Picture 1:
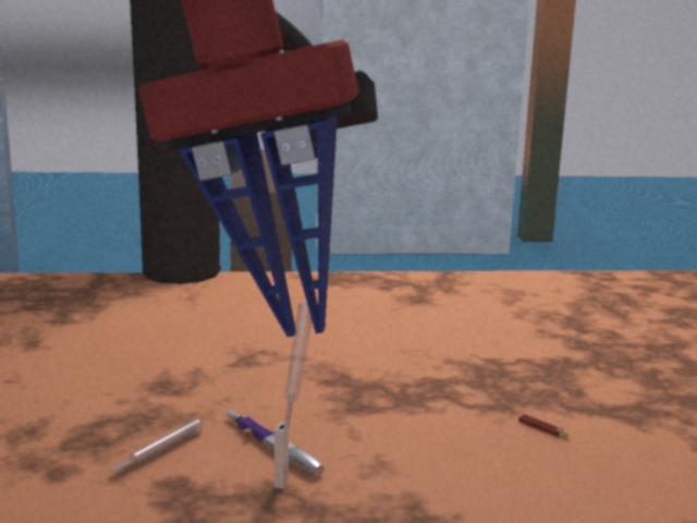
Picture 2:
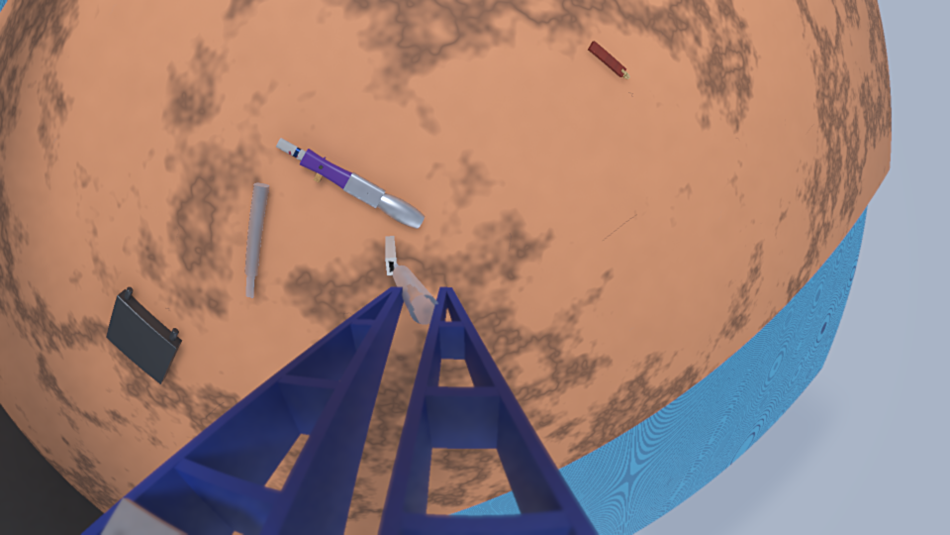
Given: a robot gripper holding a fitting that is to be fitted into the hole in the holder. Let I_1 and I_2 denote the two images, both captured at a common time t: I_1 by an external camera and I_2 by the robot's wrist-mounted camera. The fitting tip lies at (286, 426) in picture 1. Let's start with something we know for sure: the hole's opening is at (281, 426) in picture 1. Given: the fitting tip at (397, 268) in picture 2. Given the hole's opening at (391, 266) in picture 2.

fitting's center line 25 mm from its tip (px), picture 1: (294, 381)
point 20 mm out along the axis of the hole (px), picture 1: (282, 392)
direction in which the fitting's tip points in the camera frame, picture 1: [-0.17, 0.98, 0.11]
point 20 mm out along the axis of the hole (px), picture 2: (392, 284)
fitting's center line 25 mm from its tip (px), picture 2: (404, 279)
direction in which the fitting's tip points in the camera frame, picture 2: [-0.33, -0.17, 0.93]
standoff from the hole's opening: 1 mm
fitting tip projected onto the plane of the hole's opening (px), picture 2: (397, 267)
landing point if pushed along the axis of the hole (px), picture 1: (286, 428)

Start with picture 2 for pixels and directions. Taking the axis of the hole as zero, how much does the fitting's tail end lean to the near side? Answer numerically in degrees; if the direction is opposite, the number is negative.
12

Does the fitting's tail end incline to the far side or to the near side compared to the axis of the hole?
near side

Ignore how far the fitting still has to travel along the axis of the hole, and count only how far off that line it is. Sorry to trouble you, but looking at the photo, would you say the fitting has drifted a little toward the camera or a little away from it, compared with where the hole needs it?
away

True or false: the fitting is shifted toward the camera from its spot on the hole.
False

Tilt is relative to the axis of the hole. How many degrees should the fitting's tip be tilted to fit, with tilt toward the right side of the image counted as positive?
5°

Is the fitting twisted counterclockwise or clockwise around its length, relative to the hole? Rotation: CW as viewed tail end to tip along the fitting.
counterclockwise

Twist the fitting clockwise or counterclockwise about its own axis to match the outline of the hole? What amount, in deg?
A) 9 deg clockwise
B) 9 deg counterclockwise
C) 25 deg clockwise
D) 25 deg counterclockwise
C

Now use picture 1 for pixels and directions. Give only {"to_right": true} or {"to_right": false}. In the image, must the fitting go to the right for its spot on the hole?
{"to_right": false}

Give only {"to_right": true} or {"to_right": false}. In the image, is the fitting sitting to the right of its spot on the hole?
{"to_right": true}
